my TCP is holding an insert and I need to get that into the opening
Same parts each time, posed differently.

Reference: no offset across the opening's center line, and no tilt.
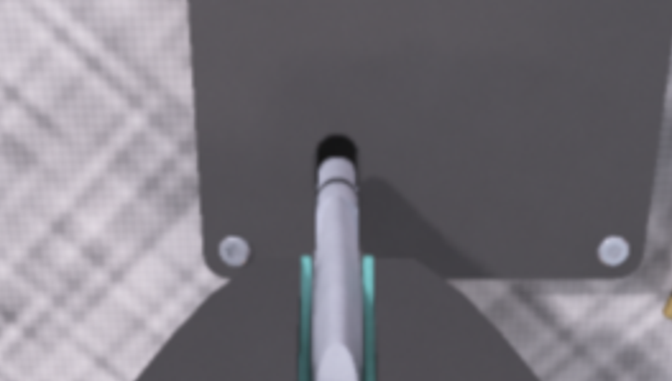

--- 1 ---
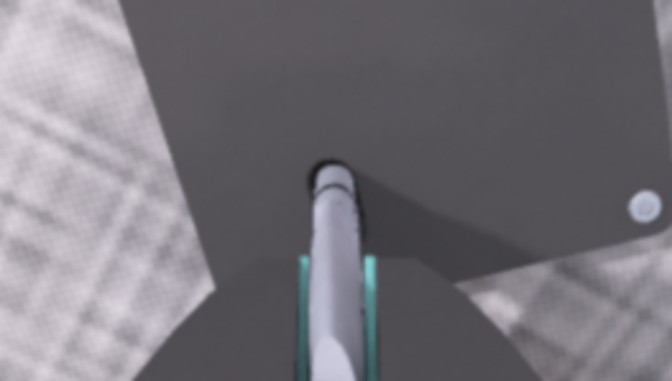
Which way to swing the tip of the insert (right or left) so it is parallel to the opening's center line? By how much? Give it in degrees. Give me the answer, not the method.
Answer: 0°
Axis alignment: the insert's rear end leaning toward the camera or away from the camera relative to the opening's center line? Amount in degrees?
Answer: 1° toward
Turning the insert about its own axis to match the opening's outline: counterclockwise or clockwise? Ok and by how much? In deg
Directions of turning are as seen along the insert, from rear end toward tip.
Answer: 7° counterclockwise
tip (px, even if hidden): [338, 207]
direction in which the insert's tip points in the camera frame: [0.00, -0.39, 0.92]

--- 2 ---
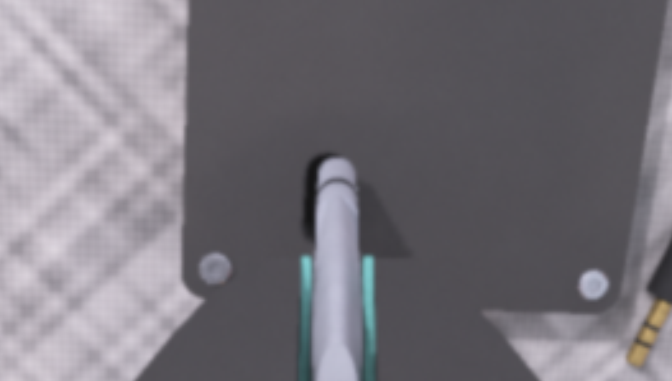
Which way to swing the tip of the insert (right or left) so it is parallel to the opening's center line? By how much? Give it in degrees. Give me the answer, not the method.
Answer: 6° left
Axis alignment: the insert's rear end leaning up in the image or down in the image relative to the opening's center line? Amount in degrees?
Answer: 7° down
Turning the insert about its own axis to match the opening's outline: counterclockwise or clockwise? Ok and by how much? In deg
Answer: 5° clockwise
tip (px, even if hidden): [337, 200]
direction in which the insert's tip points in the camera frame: [0.00, -0.42, 0.91]

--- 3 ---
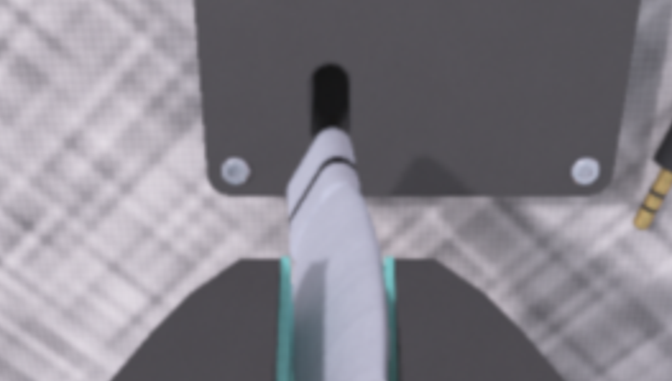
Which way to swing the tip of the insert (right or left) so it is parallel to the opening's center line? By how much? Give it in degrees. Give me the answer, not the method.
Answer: 4° right
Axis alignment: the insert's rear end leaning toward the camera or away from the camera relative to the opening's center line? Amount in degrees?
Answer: 0°
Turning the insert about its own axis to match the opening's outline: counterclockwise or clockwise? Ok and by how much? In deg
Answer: 30° counterclockwise
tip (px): [318, 167]
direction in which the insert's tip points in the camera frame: [-0.06, -0.53, 0.84]
